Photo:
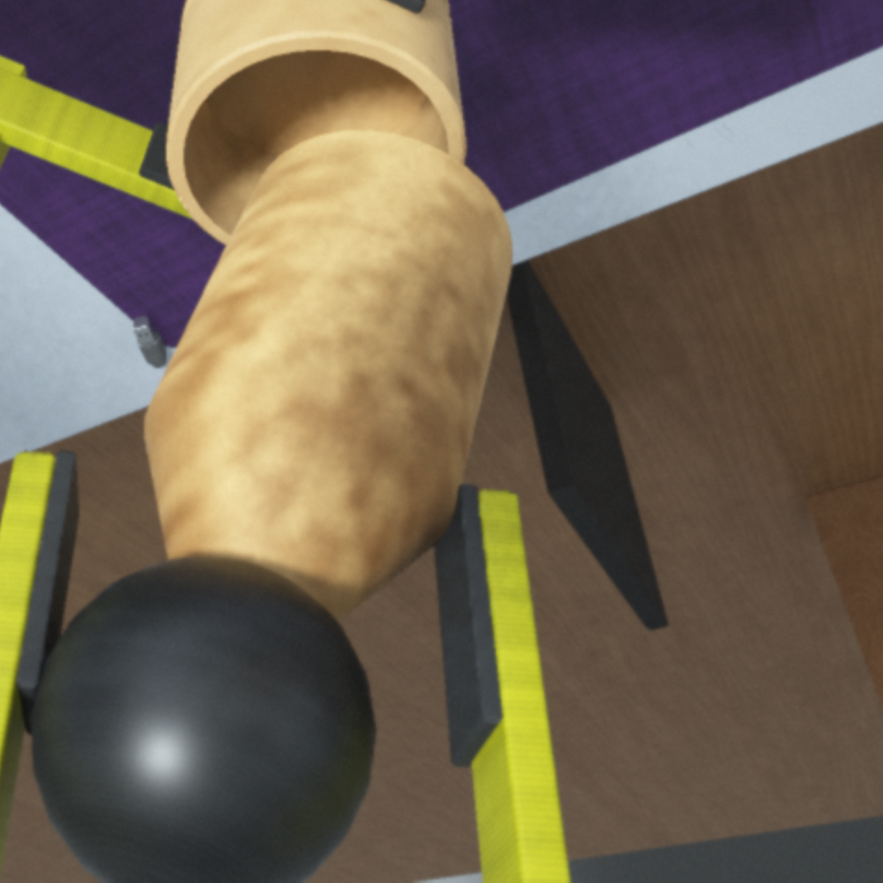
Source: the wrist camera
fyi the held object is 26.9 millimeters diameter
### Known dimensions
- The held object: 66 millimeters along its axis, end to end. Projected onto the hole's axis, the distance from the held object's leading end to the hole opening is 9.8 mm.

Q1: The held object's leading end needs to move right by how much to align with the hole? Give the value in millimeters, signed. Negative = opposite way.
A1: -6.2
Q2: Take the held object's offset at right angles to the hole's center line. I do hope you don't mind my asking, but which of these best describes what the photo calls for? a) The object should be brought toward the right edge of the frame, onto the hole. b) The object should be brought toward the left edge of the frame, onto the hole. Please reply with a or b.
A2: b
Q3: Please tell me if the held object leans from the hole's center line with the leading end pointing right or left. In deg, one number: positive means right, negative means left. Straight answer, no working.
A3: +15
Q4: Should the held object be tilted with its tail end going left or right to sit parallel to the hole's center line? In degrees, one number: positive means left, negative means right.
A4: -15
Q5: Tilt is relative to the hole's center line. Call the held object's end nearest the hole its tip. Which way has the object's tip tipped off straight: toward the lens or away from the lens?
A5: Away from the lens, by 4°.
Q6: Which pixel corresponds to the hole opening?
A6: [314, 164]
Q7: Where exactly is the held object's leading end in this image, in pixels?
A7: [377, 242]
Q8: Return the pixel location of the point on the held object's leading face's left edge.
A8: [255, 226]
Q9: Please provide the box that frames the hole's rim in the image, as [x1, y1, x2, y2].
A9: [183, 49, 447, 258]
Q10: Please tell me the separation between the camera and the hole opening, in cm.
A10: 11.8 cm
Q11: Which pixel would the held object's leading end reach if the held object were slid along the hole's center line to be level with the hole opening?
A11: [374, 177]
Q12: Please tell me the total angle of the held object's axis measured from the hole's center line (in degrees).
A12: 16
